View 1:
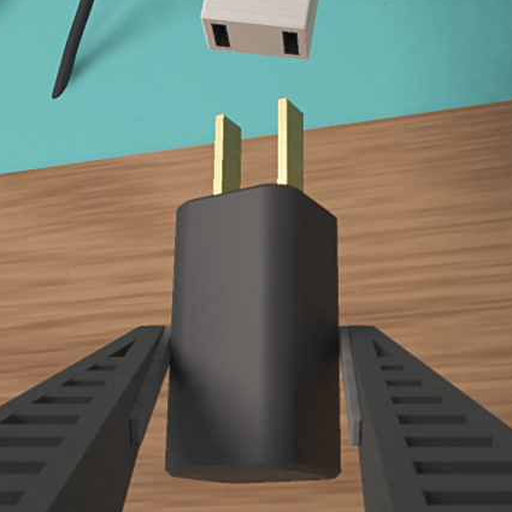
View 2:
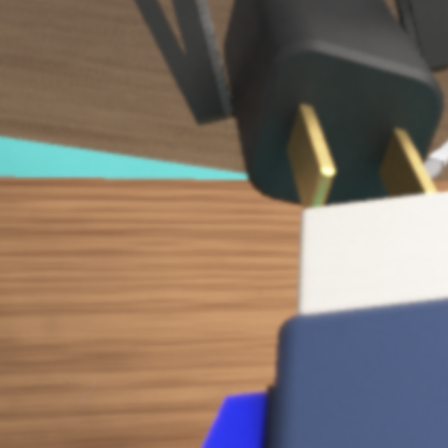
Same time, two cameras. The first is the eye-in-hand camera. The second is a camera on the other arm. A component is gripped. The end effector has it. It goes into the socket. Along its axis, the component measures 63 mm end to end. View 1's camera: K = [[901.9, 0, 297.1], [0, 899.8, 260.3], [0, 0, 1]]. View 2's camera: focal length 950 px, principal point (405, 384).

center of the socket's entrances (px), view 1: (255, 39)
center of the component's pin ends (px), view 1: (259, 112)
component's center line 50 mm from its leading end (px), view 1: (255, 392)
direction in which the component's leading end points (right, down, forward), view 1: [0.00, -0.95, 0.31]
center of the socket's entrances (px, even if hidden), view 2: (401, 244)
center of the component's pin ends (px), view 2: (373, 207)
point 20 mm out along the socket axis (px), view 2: (390, 156)
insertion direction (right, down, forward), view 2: [0.07, 0.64, -0.77]
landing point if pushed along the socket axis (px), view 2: (378, 269)
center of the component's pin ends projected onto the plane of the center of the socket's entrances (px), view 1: (271, 49)
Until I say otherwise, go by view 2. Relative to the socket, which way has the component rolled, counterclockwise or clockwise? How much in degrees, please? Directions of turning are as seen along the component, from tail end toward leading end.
counterclockwise, 26°
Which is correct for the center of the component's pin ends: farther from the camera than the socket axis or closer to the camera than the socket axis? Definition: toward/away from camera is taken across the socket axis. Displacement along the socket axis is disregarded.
farther
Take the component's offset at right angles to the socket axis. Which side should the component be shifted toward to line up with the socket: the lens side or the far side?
the lens side
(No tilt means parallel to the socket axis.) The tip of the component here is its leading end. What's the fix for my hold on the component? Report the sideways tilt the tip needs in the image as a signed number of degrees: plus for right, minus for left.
-9°
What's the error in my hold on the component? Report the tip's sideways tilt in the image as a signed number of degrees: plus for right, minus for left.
9°
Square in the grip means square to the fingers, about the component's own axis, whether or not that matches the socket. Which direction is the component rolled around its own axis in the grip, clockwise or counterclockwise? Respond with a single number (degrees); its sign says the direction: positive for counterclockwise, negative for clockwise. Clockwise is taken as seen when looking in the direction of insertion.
28
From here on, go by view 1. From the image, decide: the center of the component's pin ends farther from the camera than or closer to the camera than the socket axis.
farther
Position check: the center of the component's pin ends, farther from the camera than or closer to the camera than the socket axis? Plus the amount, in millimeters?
farther, 2 mm
